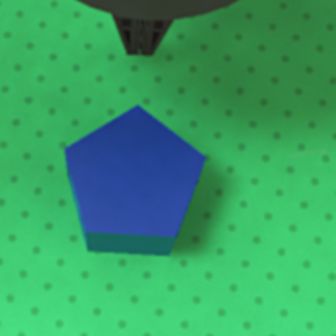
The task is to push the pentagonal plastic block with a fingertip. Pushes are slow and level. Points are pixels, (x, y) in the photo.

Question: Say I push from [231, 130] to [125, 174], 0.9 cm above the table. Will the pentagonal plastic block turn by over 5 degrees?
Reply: Yes.
